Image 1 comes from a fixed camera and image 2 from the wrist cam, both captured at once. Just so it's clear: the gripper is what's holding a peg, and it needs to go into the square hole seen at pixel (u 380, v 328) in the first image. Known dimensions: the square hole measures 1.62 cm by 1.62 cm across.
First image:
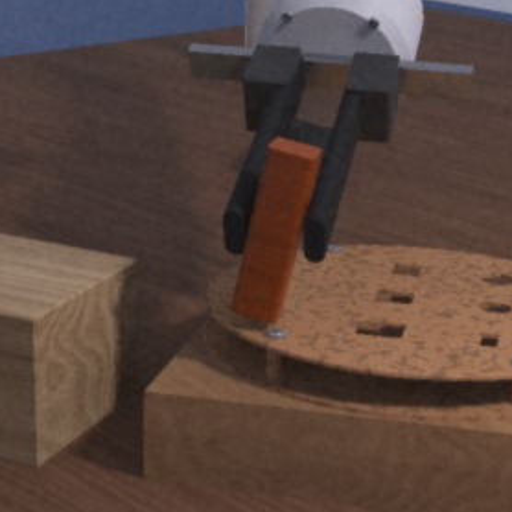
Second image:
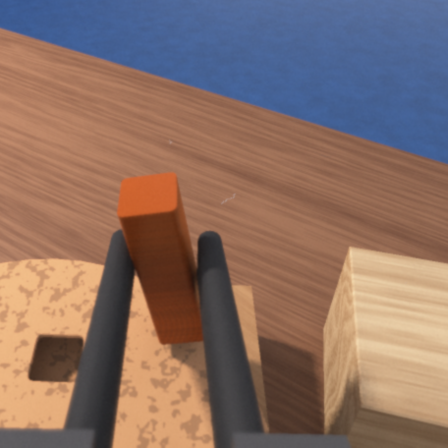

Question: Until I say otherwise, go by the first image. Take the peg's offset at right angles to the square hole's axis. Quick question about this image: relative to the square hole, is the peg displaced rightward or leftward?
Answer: It's displaced leftward.
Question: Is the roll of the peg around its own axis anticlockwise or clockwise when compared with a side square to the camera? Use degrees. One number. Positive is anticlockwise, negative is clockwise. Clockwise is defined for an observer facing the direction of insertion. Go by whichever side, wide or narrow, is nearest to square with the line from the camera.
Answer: -8
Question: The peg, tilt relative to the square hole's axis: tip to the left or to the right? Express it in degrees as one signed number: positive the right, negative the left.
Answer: -10
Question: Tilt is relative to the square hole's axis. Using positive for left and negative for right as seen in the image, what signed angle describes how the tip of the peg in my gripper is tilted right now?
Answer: 10°
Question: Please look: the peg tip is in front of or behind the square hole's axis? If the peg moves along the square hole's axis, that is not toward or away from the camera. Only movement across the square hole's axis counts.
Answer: In front
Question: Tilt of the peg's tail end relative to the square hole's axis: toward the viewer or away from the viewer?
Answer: Toward
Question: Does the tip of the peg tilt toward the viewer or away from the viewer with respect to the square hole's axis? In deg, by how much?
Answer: Away, 4 degrees
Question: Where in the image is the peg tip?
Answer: (256, 310)
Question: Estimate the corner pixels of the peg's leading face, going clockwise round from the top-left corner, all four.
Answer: (239, 295), (283, 308), (274, 324), (228, 311)
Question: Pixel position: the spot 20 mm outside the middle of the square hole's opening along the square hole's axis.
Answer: (384, 272)
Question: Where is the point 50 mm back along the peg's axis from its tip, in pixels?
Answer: (289, 173)
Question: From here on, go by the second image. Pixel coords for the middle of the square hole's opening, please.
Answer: (56, 357)
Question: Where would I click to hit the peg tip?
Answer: (182, 322)
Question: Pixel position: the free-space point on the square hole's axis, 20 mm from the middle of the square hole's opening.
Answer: (48, 323)
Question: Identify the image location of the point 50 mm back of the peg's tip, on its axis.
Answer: (153, 216)
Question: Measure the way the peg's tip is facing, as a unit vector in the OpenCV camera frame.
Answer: [0.19, 0.79, 0.58]
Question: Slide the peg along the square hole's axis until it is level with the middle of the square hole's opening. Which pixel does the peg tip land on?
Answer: (181, 331)
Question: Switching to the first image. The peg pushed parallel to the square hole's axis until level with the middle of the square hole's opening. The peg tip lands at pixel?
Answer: (256, 325)
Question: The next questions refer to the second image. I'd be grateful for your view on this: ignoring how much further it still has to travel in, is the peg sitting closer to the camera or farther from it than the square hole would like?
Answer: farther
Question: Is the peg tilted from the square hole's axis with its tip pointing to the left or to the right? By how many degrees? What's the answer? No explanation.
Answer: Right, 10 degrees
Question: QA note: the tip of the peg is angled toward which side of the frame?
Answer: Right
